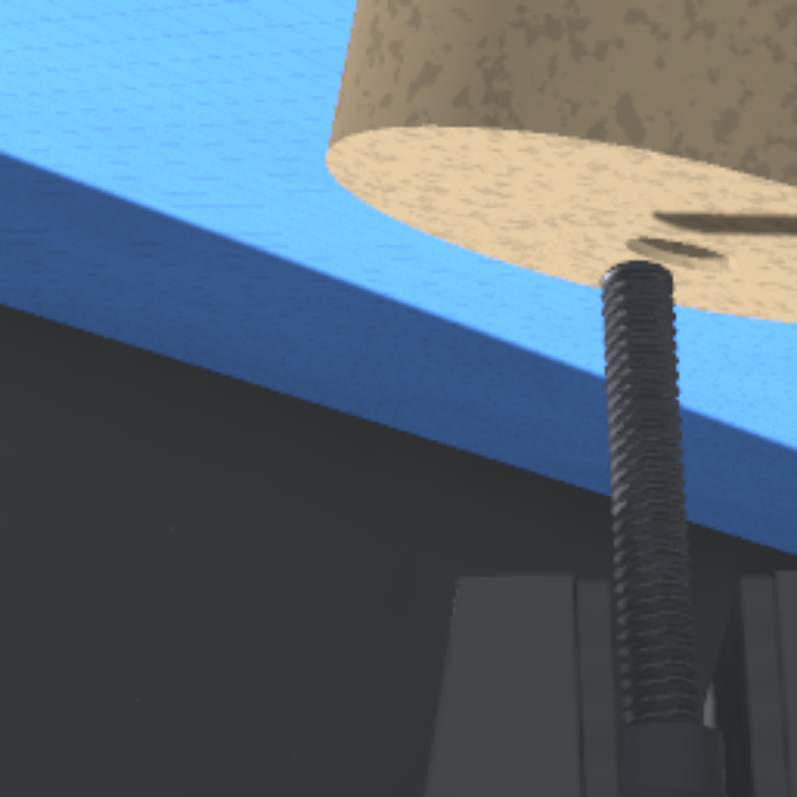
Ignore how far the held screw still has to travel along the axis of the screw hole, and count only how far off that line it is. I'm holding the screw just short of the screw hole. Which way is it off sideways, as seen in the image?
Left.
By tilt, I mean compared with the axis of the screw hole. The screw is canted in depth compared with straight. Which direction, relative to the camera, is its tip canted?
Away from the camera
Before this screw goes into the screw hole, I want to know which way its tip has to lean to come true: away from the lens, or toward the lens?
Toward the lens
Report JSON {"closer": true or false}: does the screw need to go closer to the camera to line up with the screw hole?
{"closer": false}
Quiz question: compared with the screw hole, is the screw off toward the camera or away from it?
Toward it
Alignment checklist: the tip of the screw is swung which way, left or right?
left
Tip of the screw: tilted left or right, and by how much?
Left by 13°
